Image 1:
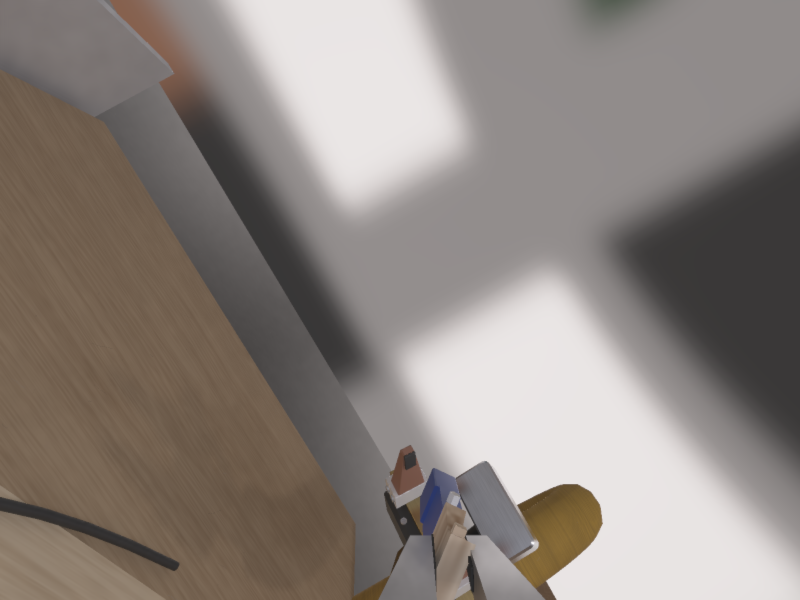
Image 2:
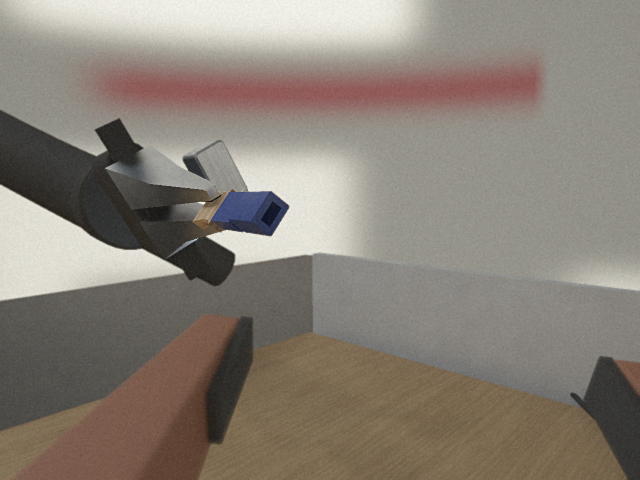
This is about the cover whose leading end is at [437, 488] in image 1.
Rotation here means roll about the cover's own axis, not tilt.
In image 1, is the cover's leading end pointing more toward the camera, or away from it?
away

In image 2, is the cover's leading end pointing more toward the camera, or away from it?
toward

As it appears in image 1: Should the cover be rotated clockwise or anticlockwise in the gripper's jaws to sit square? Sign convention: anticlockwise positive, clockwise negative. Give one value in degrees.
25

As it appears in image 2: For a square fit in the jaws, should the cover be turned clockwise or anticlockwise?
clockwise

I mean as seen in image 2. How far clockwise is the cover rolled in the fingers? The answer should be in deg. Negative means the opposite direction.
-25
